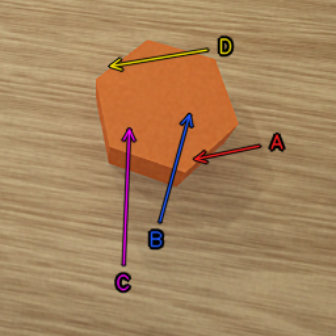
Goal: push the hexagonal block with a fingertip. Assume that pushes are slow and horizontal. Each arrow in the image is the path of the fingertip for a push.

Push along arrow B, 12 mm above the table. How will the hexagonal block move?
It slides, and turns counterclockwise by about 20° (seen from above).
